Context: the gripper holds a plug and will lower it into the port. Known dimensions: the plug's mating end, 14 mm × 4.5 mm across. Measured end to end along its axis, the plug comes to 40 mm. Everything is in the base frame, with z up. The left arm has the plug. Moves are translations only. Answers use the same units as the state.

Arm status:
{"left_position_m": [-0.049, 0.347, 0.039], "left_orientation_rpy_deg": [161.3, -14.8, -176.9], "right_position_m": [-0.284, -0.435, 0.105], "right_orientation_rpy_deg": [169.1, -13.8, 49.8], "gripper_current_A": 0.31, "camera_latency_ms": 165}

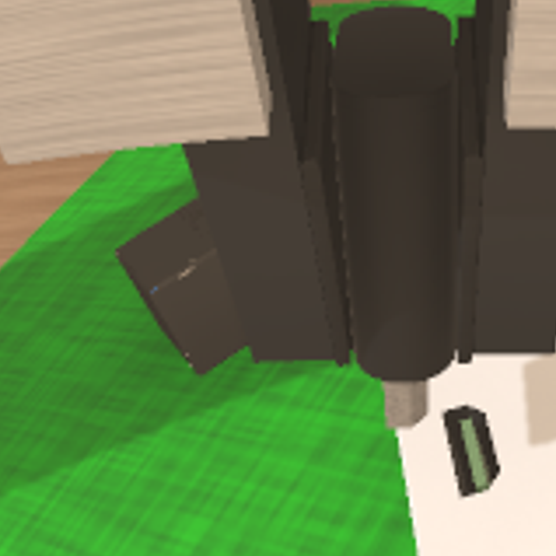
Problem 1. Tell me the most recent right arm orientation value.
[169.1, -13.8, 49.8]
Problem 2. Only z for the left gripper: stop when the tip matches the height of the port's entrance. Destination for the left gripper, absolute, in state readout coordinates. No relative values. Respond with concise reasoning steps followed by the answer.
Now at [-0.049, 0.347, 0.039]
Move by [0.000, 0.000, -0.012]
x: -0.049 + 0.000 = -0.049
y: 0.347 + 0.000 = 0.347
z: 0.039 - 0.012 = 0.027
=> [-0.049, 0.347, 0.027]
